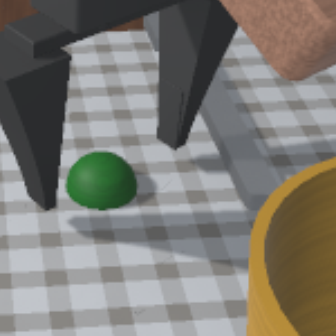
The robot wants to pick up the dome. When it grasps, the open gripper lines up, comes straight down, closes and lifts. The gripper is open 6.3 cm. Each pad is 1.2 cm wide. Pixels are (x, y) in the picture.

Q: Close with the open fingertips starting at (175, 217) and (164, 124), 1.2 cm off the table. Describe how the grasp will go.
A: The fingers miss it, and close on air.
